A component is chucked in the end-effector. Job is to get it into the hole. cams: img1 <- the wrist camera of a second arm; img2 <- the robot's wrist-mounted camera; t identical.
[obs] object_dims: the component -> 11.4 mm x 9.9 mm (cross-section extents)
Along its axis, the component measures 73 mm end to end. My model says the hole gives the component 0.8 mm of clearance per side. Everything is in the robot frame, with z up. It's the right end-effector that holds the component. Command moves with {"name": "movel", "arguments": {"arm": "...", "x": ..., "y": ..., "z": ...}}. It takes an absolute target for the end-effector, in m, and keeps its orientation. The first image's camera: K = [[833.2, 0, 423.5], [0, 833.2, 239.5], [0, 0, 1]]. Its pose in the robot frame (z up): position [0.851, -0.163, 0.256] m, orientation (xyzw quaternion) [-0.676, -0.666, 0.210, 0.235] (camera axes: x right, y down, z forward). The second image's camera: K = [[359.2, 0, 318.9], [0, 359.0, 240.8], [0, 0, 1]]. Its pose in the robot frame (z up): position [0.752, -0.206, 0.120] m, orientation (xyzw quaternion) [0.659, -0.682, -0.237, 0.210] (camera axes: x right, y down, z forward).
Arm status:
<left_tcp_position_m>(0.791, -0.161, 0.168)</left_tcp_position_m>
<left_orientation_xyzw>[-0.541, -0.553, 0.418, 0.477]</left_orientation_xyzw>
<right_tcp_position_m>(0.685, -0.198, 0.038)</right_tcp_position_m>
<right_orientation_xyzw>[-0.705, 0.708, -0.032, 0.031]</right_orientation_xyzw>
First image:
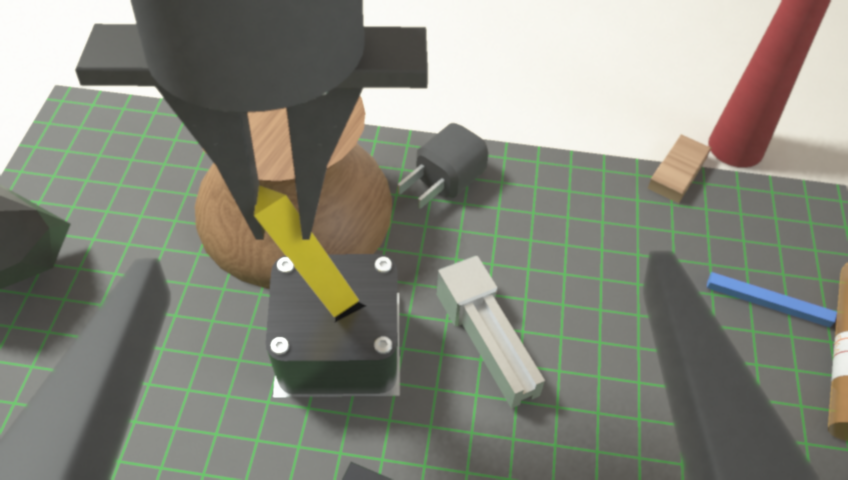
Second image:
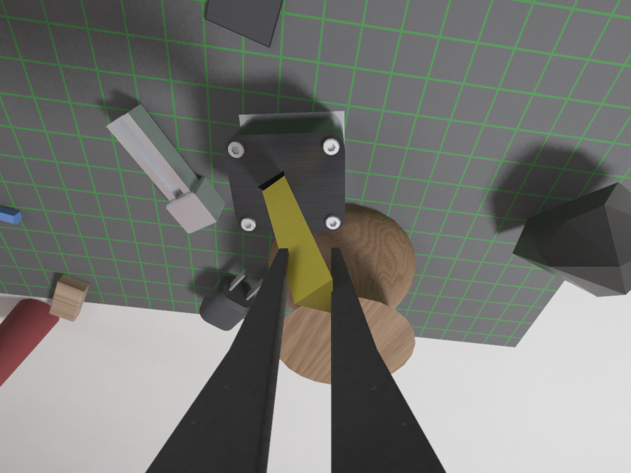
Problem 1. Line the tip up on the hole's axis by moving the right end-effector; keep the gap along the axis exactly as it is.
{"name": "movel", "arguments": {"arm": "right", "x": 0.685, "y": -0.197, "z": 0.038}}
